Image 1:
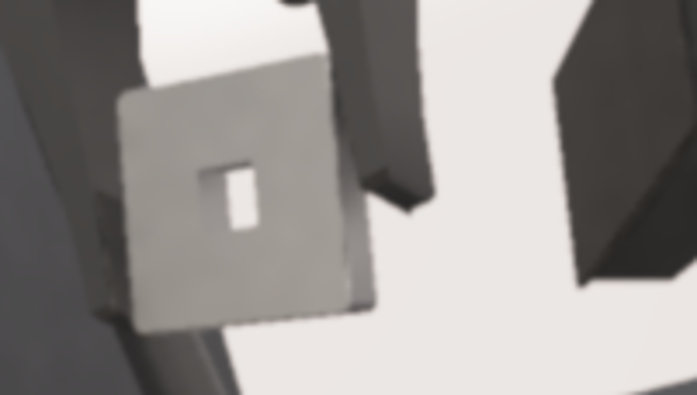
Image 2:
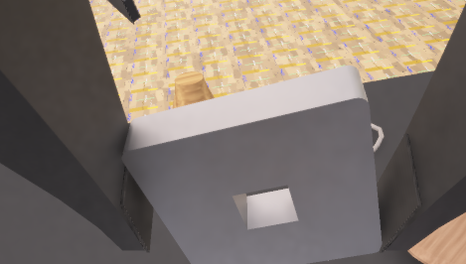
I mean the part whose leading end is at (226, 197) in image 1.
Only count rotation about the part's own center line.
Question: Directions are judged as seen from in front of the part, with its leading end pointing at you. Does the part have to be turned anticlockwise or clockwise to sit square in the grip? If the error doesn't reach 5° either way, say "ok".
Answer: anticlockwise

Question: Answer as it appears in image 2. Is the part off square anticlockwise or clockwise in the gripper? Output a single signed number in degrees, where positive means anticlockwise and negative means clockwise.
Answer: 16.2

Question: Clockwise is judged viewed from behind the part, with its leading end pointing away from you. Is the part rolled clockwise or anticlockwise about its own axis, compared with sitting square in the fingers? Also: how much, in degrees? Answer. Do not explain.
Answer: anticlockwise, 16.2°

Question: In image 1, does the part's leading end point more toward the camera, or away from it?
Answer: toward
